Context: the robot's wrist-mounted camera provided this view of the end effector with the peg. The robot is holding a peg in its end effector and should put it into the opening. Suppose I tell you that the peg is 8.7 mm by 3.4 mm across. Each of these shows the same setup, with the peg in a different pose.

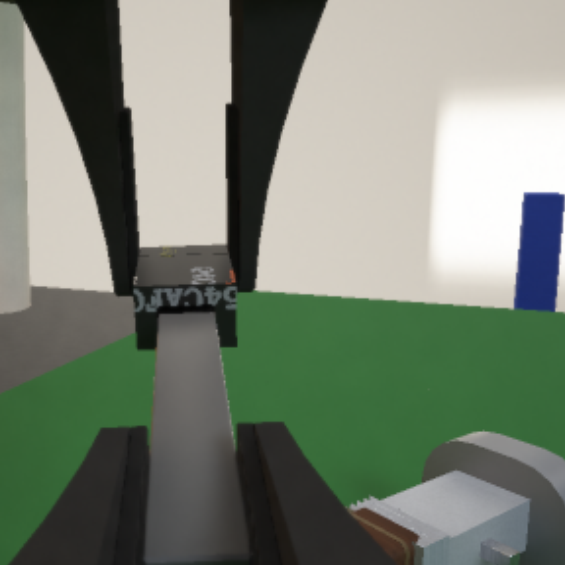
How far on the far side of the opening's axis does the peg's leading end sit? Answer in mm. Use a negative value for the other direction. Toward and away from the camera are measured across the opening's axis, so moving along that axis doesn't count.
0

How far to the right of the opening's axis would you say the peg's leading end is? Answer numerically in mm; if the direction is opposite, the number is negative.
0

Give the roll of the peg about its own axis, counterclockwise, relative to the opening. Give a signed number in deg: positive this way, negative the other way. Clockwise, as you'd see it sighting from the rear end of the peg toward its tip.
0

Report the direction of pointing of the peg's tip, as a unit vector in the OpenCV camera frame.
[0.00, -0.32, 0.95]

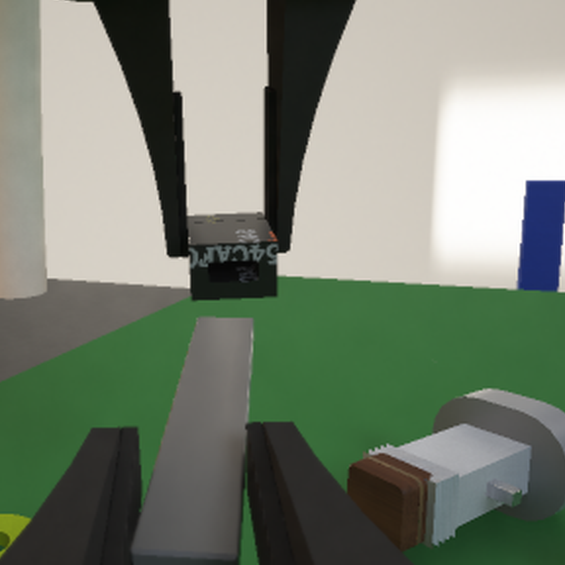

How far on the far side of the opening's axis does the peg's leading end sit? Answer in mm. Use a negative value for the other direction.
1

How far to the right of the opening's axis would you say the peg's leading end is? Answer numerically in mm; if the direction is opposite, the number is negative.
-3

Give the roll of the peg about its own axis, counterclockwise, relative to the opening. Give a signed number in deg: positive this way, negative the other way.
-1

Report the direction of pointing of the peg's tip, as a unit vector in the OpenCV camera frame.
[0.13, -0.30, 0.94]

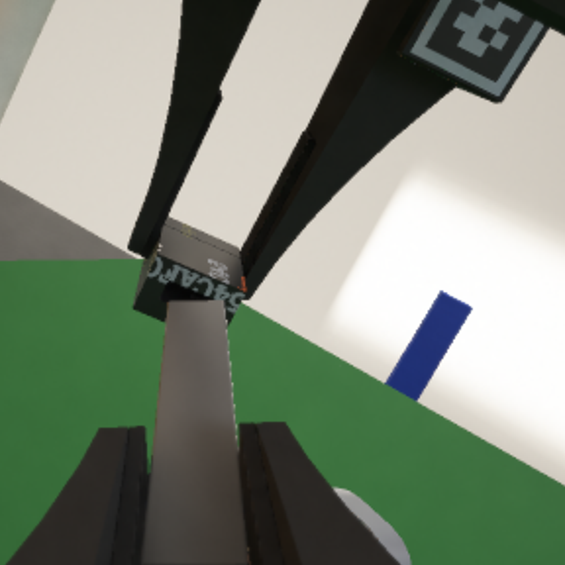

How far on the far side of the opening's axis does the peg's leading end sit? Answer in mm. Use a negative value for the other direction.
-2

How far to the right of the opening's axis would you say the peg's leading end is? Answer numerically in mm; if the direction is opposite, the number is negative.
1

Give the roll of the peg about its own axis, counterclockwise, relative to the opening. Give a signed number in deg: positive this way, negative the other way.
26

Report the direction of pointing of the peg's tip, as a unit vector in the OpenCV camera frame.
[0.03, -0.37, 0.93]

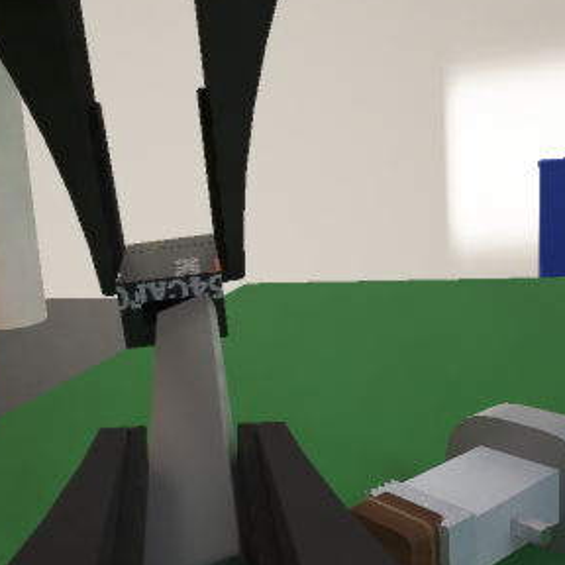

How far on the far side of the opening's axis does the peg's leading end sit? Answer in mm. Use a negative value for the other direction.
0

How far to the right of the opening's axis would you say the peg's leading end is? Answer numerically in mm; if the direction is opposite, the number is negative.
2

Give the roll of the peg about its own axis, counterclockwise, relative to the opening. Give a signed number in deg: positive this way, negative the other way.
18

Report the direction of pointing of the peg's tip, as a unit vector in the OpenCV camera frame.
[-0.01, -0.37, 0.93]
